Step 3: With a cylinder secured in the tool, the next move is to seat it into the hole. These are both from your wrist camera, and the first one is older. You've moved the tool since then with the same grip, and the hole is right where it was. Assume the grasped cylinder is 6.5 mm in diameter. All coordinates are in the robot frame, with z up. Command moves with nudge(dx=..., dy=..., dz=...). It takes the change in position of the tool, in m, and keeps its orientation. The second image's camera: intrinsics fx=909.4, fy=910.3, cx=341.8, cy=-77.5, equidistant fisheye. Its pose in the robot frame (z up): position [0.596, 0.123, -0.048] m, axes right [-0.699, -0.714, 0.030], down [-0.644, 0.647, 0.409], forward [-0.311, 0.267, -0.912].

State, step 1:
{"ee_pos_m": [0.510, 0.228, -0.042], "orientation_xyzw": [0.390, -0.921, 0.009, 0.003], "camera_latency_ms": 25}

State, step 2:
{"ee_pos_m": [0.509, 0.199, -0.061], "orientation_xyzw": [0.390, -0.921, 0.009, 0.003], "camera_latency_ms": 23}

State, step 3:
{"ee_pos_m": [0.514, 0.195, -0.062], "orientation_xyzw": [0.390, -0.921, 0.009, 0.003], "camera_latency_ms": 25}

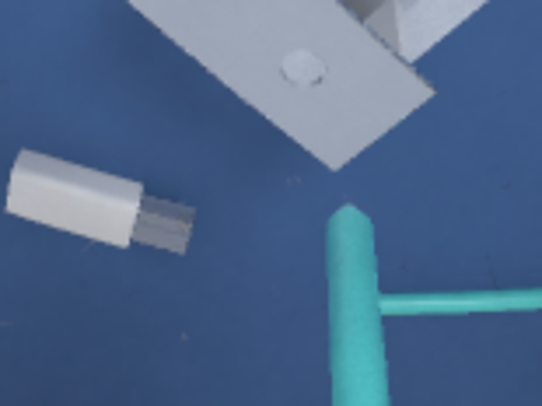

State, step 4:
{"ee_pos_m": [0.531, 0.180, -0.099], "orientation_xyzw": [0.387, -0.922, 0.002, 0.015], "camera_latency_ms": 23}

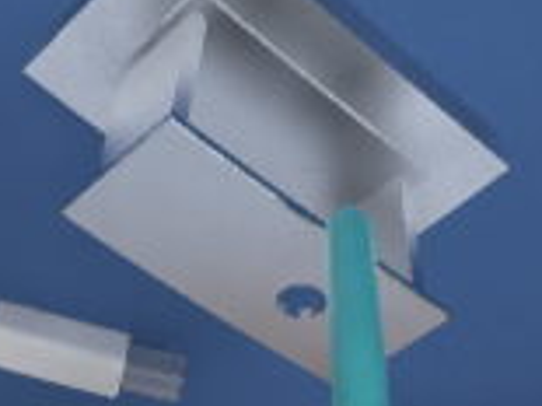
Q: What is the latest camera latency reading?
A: 23 ms
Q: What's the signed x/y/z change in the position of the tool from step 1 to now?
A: [0.021, -0.048, -0.057]
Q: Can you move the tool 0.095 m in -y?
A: nudge(dx=0.000, dy=-0.095, dz=0.000)
